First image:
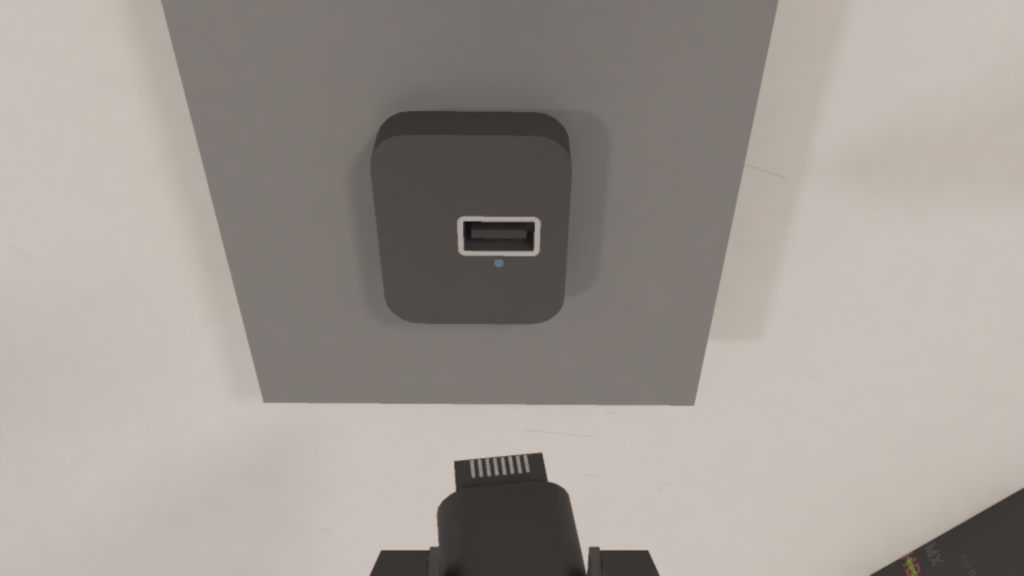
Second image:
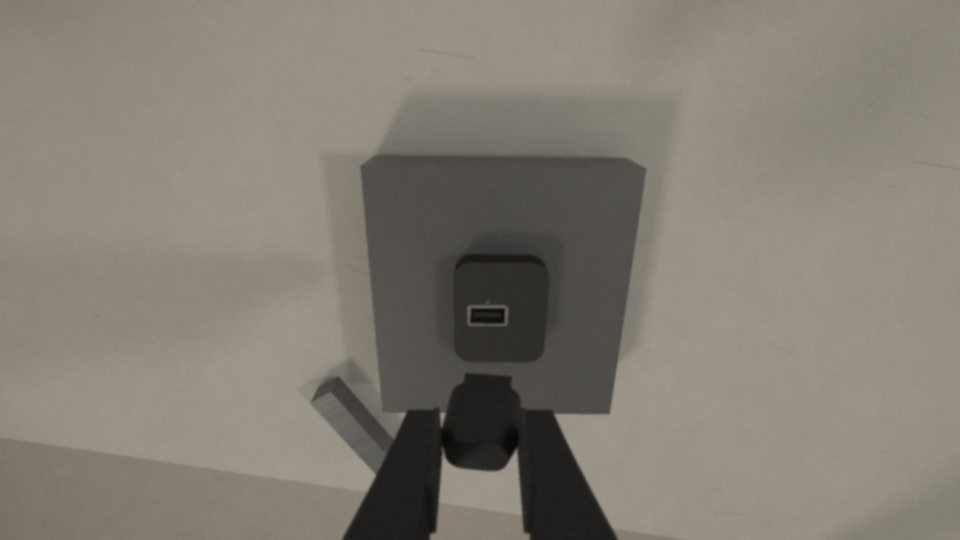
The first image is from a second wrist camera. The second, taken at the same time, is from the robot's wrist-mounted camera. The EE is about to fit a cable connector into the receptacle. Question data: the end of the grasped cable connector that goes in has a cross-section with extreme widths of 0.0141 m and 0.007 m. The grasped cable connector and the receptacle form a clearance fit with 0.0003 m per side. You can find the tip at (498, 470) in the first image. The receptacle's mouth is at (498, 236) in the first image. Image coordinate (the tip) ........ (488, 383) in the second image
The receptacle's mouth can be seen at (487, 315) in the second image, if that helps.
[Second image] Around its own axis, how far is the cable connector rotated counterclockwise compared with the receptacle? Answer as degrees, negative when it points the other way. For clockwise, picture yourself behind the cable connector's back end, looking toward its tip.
0.6

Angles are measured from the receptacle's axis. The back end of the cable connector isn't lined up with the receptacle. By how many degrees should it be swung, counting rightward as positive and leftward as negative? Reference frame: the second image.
+7.2°

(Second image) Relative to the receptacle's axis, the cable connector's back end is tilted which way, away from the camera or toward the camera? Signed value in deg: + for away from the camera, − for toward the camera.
1.5

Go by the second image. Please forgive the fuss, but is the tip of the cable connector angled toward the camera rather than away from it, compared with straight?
Yes

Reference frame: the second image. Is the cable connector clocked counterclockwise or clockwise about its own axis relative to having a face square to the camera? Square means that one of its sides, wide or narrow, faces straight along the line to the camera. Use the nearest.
counterclockwise

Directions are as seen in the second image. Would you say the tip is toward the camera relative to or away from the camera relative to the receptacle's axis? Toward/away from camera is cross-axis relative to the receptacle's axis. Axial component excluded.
toward

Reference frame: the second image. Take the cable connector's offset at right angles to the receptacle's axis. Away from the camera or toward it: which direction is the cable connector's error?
Toward the camera.
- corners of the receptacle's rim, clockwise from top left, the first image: (462, 220), (535, 221), (534, 251), (463, 251)
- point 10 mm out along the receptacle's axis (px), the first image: (498, 266)
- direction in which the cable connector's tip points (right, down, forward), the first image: [-0.12, -0.60, 0.79]
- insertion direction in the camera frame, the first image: [0.00, -0.63, 0.77]
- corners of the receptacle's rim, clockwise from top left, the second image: (470, 307), (505, 307), (504, 323), (470, 323)
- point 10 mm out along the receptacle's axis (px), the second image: (488, 327)
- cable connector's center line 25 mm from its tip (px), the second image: (477, 445)
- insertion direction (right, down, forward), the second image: [0.00, -0.39, 0.92]
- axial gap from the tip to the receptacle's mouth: 55.1 mm
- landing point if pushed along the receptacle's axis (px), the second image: (486, 301)
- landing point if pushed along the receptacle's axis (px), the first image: (502, 262)
